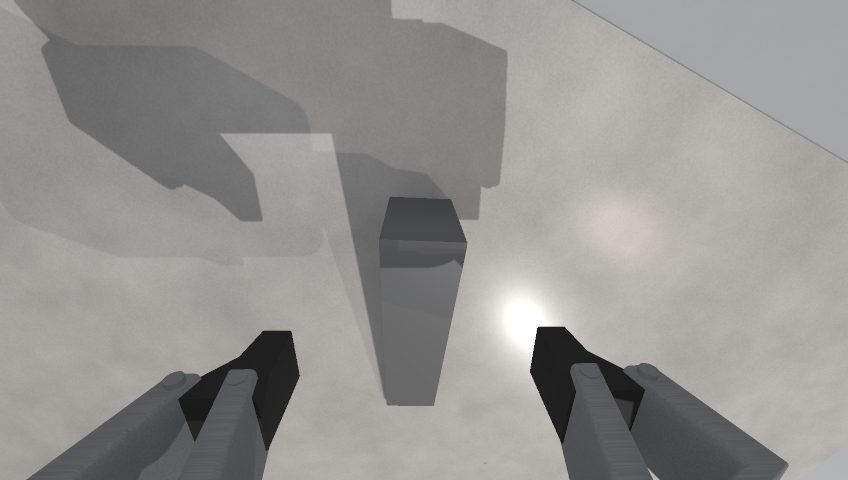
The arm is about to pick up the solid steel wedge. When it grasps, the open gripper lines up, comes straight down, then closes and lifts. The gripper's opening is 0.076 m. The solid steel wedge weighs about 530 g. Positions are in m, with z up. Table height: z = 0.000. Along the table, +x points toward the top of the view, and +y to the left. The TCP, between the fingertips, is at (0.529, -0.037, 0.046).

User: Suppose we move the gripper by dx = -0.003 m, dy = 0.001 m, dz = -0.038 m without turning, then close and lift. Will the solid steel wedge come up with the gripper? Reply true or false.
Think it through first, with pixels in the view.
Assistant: Open fingertips: (322, 296) and (499, 294)
Their height above the table: 0.008 m
Way in: clear.
The fingers overlap it by 0.025 m from their tips.
Width at the pads: 0.025 m
Once gripped, the pads press on it head-on.
Weight: about 530 g
Center of mass: (416, 302), 0.001 m horizontally from the middle of where it's gripped
The pads can hold that.
Answer: true

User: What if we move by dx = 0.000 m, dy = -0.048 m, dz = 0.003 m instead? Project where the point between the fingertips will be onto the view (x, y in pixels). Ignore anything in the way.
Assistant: (568, 355)

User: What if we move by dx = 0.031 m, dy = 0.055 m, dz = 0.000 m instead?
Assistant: (217, 267)
